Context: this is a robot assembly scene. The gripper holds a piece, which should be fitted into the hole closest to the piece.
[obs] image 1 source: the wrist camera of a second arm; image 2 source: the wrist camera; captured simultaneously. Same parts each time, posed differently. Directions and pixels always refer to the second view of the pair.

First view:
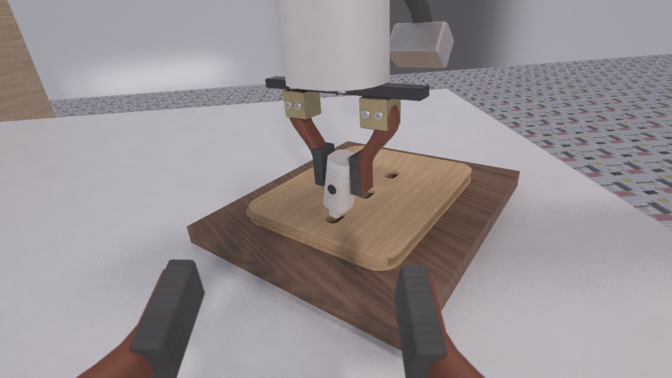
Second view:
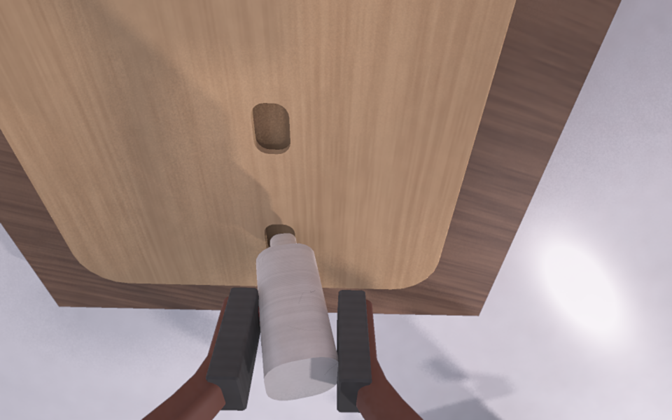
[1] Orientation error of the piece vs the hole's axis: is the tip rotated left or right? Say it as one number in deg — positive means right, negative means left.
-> -12

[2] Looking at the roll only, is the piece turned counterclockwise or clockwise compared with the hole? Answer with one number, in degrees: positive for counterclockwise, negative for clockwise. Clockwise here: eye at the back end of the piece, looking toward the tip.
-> 0

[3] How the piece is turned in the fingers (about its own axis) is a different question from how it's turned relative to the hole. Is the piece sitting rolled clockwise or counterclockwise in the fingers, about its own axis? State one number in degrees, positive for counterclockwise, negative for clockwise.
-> 0

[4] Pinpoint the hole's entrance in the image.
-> [280, 241]

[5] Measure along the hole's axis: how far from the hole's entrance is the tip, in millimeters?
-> 3.9 mm

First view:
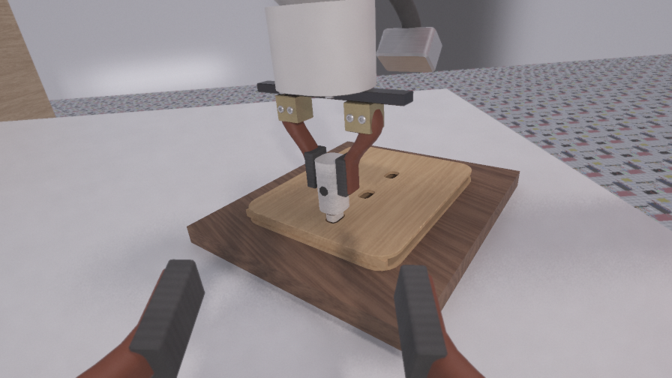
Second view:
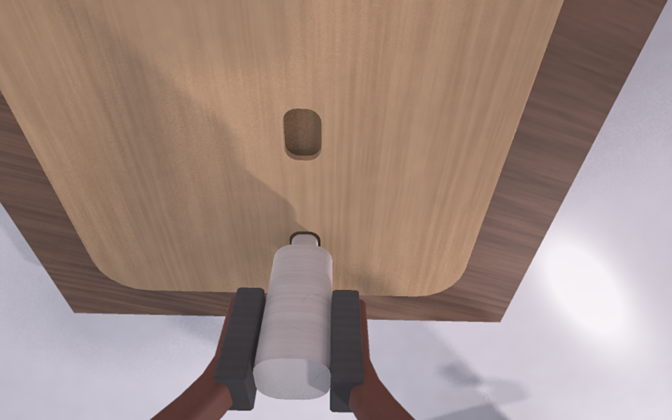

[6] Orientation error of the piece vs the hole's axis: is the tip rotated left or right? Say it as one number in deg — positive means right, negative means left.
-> 0

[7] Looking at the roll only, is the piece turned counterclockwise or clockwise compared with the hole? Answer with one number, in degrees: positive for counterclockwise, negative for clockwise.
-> 0

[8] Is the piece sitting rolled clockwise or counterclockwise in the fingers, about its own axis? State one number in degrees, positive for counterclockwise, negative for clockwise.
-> 0

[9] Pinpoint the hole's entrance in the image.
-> [305, 248]

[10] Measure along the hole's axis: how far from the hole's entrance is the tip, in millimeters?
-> 0.2 mm

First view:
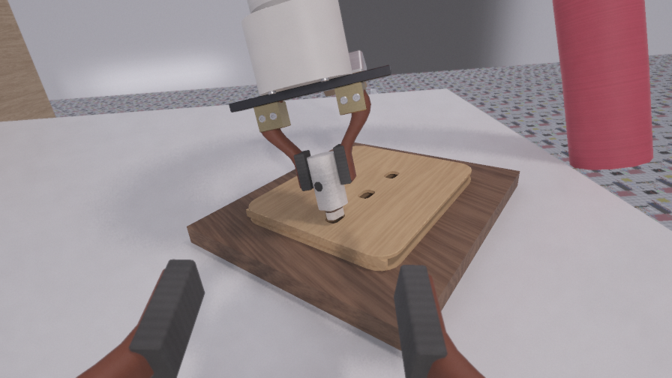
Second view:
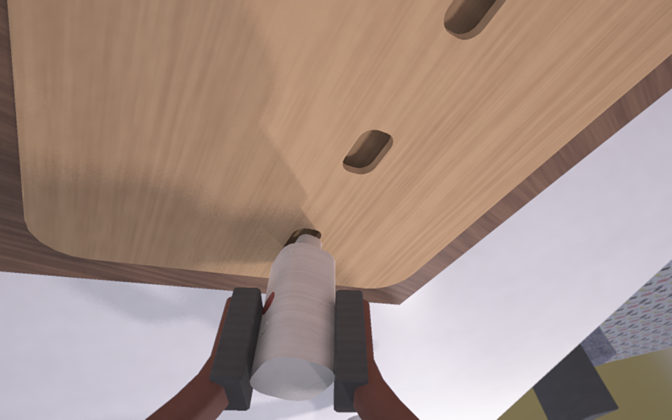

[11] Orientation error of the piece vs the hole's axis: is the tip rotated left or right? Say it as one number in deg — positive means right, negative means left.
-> 10

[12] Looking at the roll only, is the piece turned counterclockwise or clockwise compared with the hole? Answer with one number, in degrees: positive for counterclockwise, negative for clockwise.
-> -1

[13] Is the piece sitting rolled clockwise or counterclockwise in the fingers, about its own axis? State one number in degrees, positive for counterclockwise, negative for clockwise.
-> -27

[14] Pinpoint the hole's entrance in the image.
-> [301, 242]

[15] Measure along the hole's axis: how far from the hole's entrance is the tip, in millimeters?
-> 1.5 mm

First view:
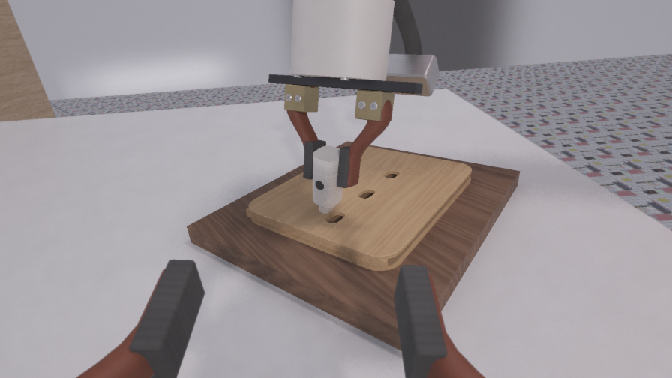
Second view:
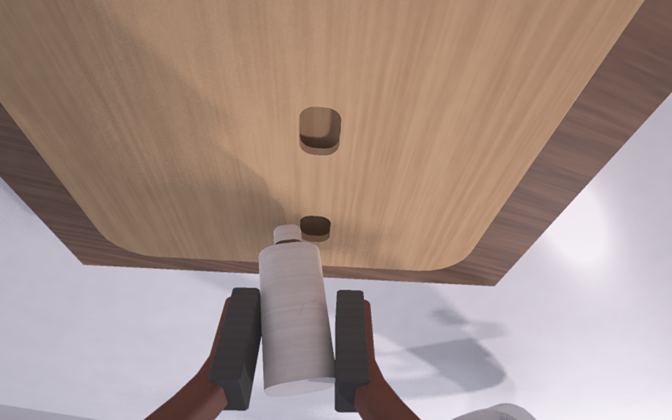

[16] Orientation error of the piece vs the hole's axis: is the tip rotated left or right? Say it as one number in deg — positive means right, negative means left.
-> -10

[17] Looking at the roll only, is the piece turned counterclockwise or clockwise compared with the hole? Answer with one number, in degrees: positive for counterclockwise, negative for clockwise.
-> 2

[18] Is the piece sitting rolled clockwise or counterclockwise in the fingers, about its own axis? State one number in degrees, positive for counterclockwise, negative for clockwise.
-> 0

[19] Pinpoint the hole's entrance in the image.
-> [314, 229]

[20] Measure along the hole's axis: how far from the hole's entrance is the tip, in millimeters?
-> 4.2 mm

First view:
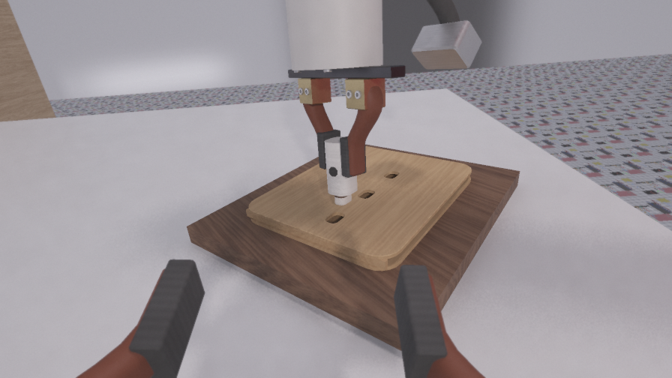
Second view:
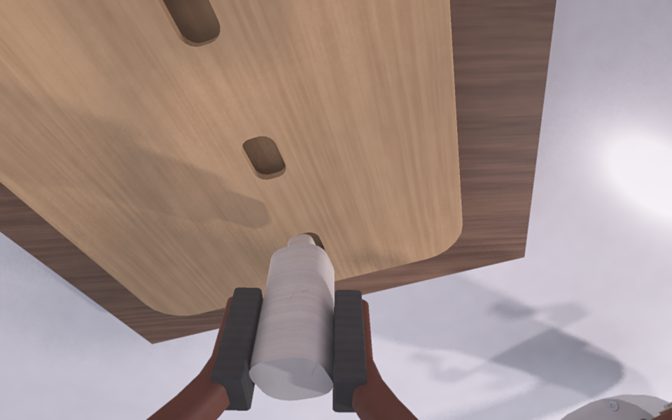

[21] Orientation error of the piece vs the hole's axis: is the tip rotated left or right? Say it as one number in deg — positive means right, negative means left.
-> 5

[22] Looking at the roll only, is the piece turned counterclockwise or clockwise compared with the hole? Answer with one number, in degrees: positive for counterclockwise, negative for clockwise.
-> 2

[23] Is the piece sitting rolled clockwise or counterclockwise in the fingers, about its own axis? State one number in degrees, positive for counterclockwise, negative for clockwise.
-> 20

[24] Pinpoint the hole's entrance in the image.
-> [309, 246]

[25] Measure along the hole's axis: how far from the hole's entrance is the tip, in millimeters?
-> 8.6 mm

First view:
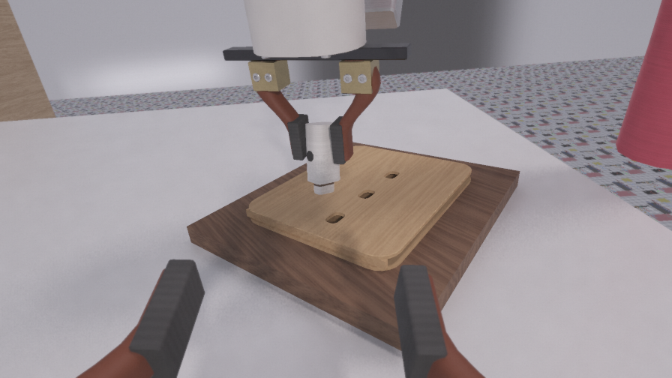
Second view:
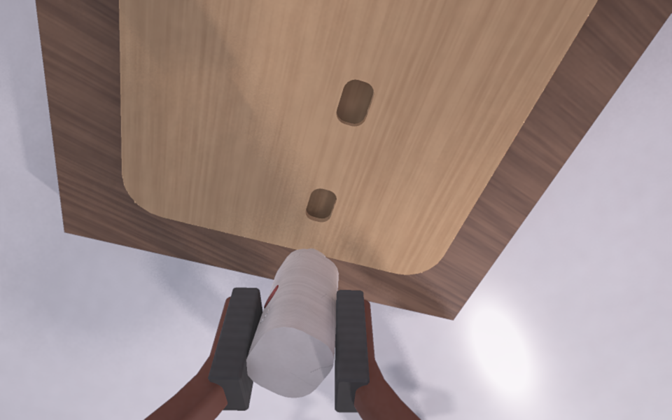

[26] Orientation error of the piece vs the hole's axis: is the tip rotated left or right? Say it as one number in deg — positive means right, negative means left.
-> 2

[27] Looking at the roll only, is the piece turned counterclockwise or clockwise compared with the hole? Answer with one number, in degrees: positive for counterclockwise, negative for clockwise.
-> -15

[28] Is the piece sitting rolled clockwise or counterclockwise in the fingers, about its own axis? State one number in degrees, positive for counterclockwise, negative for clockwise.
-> -31

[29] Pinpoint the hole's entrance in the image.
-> [320, 205]

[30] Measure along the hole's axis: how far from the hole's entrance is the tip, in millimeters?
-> 24.1 mm
